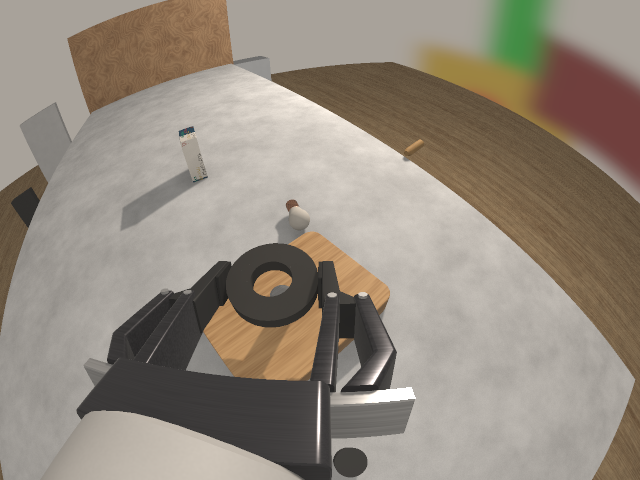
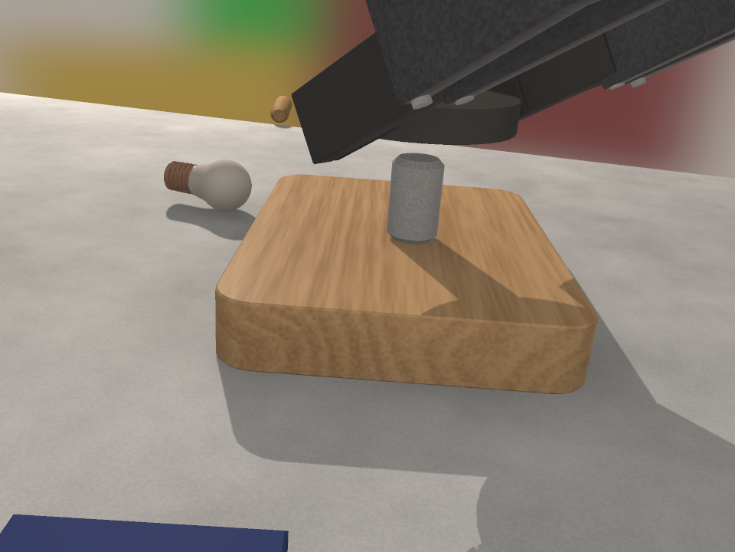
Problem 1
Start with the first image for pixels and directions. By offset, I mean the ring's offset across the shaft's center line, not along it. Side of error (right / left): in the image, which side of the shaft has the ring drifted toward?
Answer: Left
